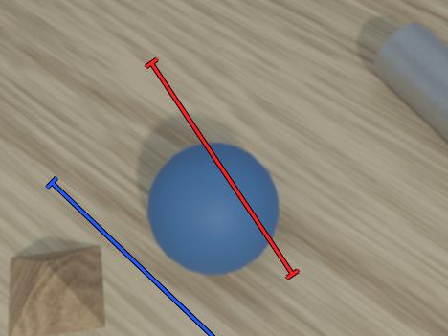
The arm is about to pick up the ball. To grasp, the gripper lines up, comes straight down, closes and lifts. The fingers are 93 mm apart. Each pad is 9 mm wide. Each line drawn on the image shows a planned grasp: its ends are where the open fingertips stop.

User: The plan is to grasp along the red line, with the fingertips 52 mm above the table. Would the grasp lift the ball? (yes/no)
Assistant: no
